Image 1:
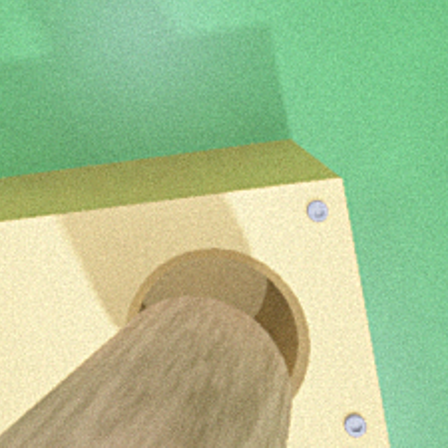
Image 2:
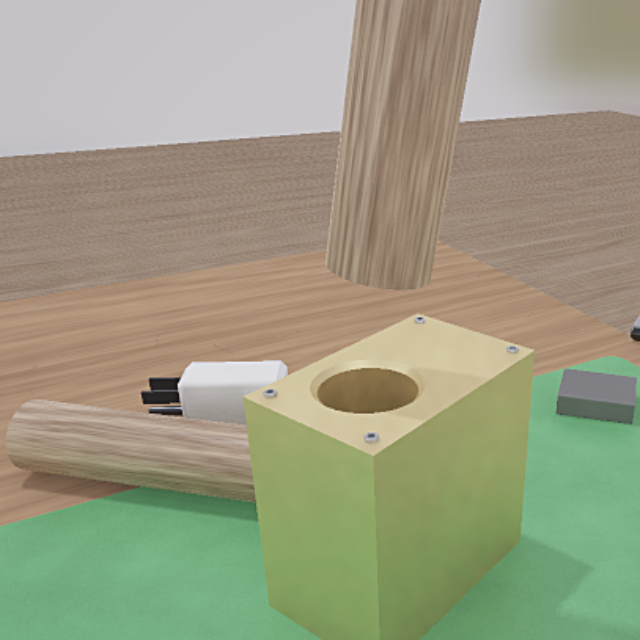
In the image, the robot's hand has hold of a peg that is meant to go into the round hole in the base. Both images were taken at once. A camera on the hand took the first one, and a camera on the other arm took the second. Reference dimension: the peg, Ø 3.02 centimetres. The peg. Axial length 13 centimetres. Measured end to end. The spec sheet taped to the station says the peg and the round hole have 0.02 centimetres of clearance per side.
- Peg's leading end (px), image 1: [196, 392]
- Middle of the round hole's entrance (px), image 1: [216, 340]
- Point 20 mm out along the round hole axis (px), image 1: [223, 369]
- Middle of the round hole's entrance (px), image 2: [368, 384]
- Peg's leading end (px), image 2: [378, 270]
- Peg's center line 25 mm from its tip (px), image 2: [391, 183]
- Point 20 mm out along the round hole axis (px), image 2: [365, 324]
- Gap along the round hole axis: 35.2 mm
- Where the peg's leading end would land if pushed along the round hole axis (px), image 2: [381, 379]
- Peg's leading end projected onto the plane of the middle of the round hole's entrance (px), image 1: [188, 338]

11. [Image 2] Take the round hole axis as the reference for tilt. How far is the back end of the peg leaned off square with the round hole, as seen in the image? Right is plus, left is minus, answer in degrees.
10°

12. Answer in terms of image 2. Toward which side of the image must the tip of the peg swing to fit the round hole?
Right

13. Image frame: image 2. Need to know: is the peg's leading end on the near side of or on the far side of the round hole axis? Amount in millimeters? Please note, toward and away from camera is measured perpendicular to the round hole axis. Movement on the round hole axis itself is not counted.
Far side, 3.0 mm

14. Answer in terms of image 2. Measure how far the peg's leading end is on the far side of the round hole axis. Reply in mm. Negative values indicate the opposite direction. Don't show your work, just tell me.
+3.0

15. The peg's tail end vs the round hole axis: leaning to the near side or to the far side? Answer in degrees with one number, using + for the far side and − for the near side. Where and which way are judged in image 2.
+1
